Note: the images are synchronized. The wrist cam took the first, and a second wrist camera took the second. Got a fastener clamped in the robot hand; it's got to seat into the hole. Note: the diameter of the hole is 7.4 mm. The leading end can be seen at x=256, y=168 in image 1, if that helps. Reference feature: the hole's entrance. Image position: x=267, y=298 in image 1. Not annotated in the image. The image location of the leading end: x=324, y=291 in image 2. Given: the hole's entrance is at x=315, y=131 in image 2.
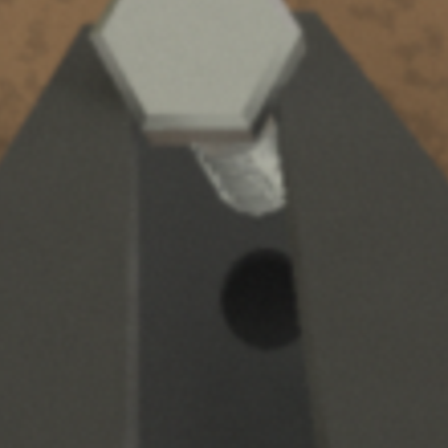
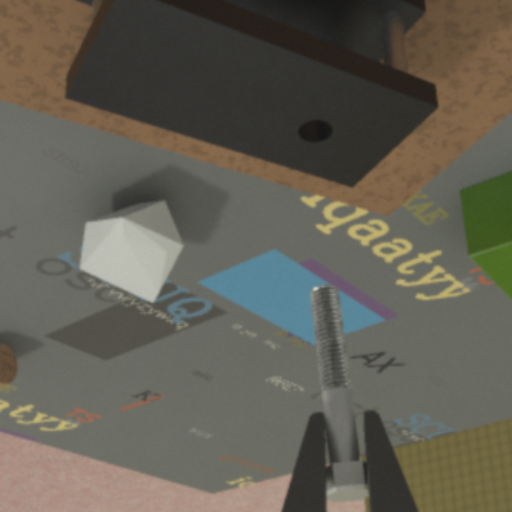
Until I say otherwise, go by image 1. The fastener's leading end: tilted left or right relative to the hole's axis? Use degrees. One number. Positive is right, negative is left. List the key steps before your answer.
Leading end at x=256, y=168
30 mm back along its center line: x=215, y=78
If it were straight, that would be at x=246, y=79
The difference has a component of 30.8 px left
At about 18.19 px/mm, that's 30.8 / 18.19 = 1.7 mm
Its tail end leans asin(1.7 / 30) = 3° that way, so its leading end points right
Answer: 3

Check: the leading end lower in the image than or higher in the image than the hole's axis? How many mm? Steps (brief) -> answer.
Leading end at x=256, y=168, hole at x=267, y=298
Gap along the axis ≈ 36.3 mm
Pushed straight in, it lands at x=264, y=242
Its miss has a component of 56.8 px up in the image
Scale that way ≈ 13.48 px/mm
Offset = 56.8 / 13.48 = 4.2 mm
Answer: 4.2 mm higher
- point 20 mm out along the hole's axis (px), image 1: x=263, y=266
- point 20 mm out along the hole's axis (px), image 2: x=320, y=210
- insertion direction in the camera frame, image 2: [-0.03, -0.92, 0.40]
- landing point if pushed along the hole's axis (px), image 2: x=315, y=143
